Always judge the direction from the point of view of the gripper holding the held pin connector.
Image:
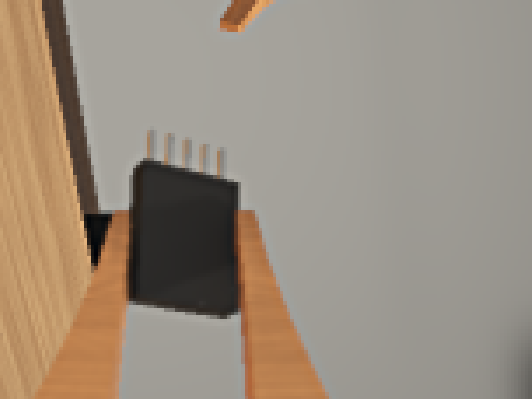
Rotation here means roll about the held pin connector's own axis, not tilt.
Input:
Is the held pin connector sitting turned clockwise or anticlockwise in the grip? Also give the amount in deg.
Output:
30° clockwise
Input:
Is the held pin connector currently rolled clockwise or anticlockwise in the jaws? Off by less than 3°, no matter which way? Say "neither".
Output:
clockwise
